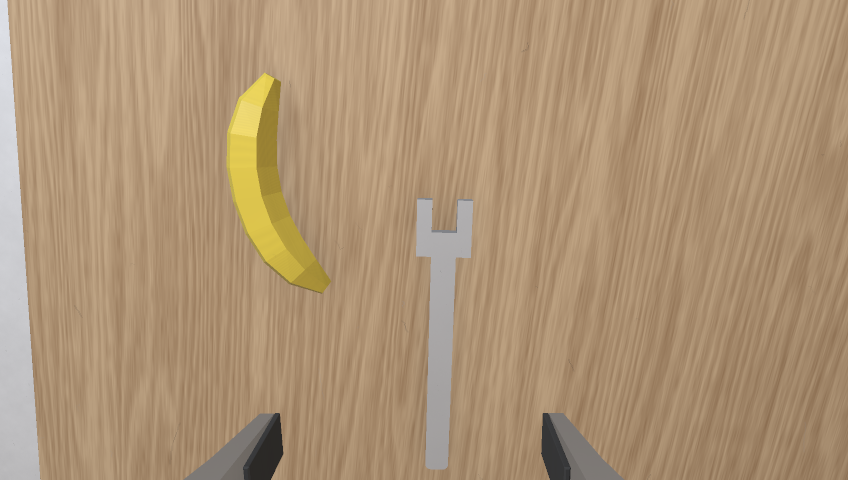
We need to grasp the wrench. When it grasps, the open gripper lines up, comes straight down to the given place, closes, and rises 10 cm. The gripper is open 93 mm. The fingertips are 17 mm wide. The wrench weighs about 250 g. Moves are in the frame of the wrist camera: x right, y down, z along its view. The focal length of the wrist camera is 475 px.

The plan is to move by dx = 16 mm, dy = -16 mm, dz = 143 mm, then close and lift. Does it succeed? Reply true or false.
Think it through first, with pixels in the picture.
Open fingertips: (371, 320) and (512, 319)
Their height above the table: 6 mm
Way in: clear.
The fingers overlap it by 4 mm from their tips.
Width at the pads: 15 mm
Once gripped, the pads press on it head-on.
Weight: about 250 g
Center of mass: (440, 327), 6 mm horizontally from the middle of where it's gripped
The pads can hold that.
Answer: true

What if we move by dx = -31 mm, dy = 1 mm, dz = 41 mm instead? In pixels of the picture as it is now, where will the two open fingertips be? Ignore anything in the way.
(240, 397) and (448, 396)

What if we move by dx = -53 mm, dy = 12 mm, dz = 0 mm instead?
(134, 466) and (391, 466)

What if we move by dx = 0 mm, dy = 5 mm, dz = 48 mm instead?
(312, 403) and (515, 402)

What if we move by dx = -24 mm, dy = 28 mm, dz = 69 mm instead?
(276, 432) and (460, 432)

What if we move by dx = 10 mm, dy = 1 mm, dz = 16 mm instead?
(319, 420) and (557, 420)
